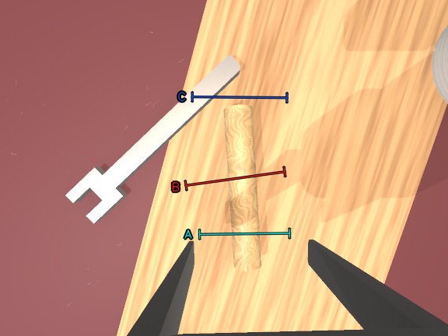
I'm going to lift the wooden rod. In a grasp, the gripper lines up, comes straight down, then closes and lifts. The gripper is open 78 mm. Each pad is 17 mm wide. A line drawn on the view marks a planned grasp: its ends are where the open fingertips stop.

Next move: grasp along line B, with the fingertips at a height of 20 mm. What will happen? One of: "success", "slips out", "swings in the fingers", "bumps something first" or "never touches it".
slips out
